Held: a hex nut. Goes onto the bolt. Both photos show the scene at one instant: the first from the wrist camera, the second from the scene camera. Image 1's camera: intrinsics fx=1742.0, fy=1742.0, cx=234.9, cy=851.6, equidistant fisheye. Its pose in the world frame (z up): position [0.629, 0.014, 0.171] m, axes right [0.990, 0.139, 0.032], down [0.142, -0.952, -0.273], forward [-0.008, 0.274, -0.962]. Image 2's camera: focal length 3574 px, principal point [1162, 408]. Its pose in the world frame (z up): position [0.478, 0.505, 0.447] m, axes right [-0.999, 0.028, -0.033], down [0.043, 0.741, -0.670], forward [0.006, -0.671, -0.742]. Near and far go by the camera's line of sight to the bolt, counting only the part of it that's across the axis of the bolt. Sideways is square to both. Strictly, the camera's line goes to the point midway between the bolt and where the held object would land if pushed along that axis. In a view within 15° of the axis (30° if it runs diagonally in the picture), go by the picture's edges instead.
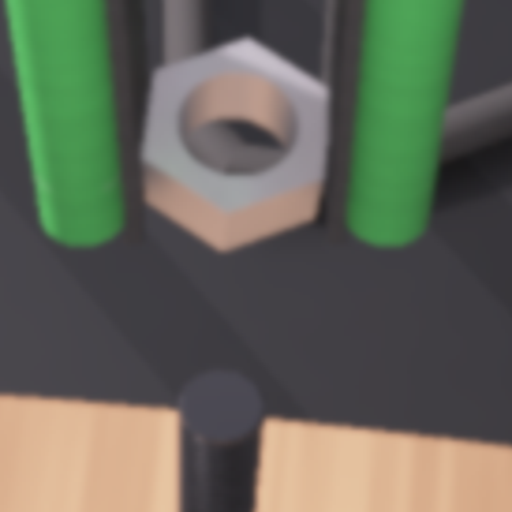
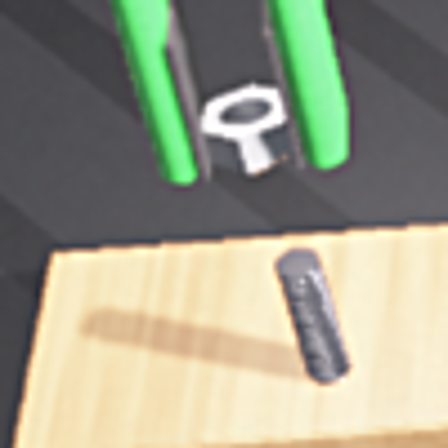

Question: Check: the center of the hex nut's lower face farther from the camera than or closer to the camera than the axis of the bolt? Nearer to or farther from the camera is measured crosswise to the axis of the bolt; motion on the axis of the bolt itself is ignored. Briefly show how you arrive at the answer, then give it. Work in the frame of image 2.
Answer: Image 2: bottom at [256, 148], bolt at [296, 261]
Image 1: bottom at [232, 166], bolt at [221, 405]
Let g be the gap along the axis, d the offset away from image 2's camera, and s the offset to the right in image 2
s ≈ -0.8 mm
In image 2 it looks 18.8 mm out along the axis: 0.73 g + 0.69 d = 18.8
In image 1 it looks 18.3 mm out along the axis: 0.51 g - 0.84 d - 0.2 s = 18.3
Solving: g = 29.3 mm, d = -3.8 mm
Final answer: Closer
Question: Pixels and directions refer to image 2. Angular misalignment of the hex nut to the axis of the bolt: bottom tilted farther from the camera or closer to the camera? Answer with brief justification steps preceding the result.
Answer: If it were straight, the hex nut would be seen about 49° from end-on
It's seen about 59° from end-on
Its tail end leans 59 - 49 = 10° farther from the camera, so its bottom points closer to the camera
Final answer: Closer
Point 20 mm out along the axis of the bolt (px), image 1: [228, 278]
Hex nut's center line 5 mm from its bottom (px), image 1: [236, 135]
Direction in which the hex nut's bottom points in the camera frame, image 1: [-0.06, 0.09, 0.99]
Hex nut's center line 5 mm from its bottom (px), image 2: [248, 121]
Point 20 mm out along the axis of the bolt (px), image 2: [269, 174]
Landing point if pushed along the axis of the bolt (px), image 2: [296, 278]
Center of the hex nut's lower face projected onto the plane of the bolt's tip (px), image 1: [222, 368]
